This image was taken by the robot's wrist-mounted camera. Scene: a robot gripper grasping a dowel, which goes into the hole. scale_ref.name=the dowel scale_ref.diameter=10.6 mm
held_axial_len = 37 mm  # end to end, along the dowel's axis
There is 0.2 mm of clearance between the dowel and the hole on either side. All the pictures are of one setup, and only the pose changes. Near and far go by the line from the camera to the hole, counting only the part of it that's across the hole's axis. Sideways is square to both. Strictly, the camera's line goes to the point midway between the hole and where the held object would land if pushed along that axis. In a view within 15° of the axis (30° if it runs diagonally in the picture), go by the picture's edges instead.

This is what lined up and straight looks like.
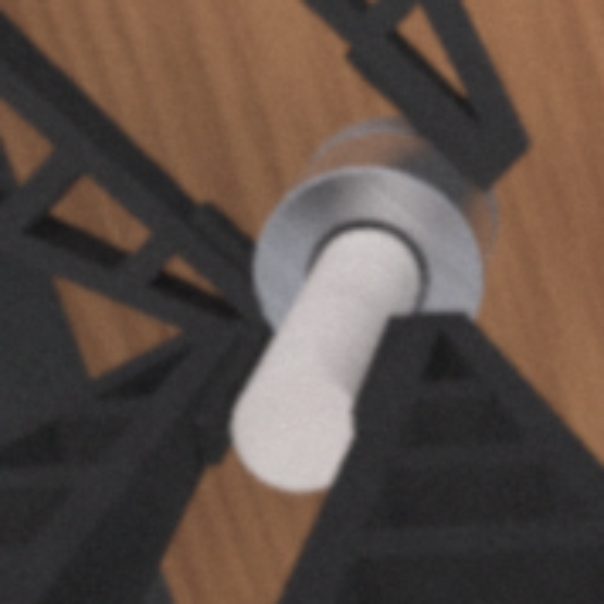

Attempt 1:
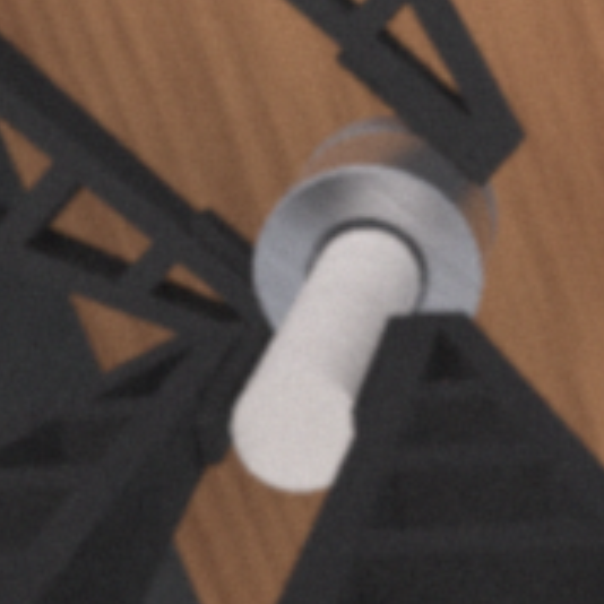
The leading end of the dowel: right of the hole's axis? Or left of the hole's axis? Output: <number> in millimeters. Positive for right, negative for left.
0.1
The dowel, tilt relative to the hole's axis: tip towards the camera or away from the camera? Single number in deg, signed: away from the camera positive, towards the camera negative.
0
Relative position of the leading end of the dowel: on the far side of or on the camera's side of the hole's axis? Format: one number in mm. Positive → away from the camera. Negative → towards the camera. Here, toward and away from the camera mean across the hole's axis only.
-0.1
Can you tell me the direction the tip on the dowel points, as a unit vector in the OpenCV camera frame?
[0.00, -0.24, 0.97]

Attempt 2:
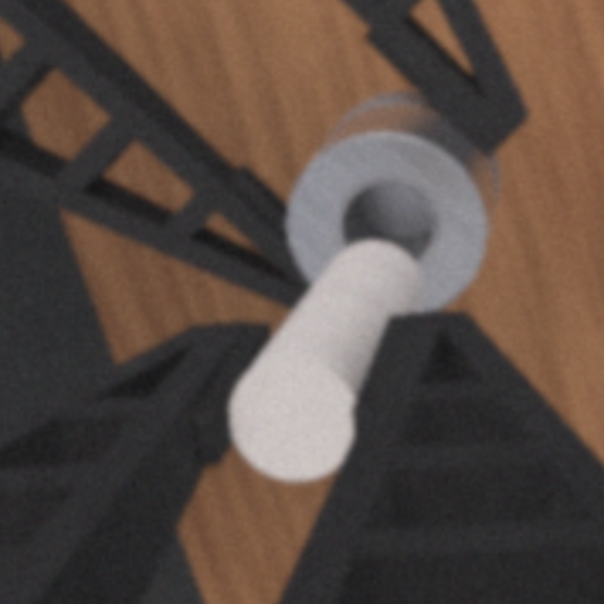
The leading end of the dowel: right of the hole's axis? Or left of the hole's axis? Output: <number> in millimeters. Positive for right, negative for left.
1.6
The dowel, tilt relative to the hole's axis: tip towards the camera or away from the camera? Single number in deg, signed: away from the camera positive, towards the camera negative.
3
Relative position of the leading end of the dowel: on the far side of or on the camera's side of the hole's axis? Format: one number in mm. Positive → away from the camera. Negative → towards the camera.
-2.4
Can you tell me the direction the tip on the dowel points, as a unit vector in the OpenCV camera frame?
[0.03, -0.18, 0.98]

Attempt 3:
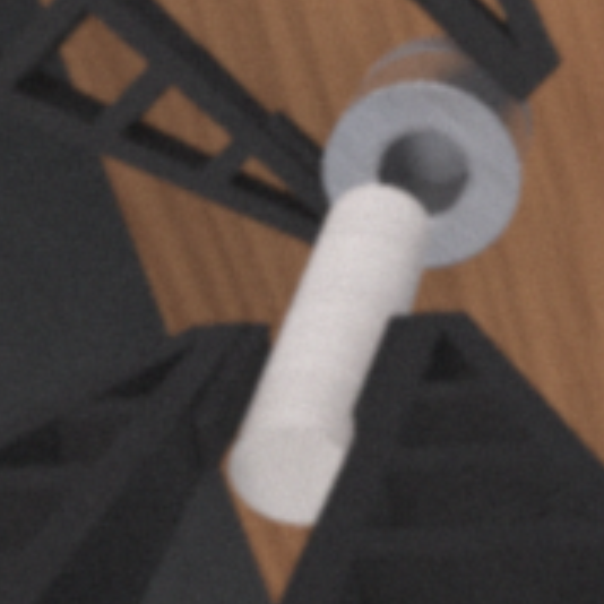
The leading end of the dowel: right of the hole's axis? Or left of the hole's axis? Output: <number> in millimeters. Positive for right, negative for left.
-2.0
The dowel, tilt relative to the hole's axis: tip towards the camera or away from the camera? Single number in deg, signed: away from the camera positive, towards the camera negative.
-12
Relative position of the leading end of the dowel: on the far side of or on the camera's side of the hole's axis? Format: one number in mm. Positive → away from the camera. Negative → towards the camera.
-4.3
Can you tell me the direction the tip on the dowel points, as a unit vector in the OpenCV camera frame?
[0.07, -0.49, 0.87]
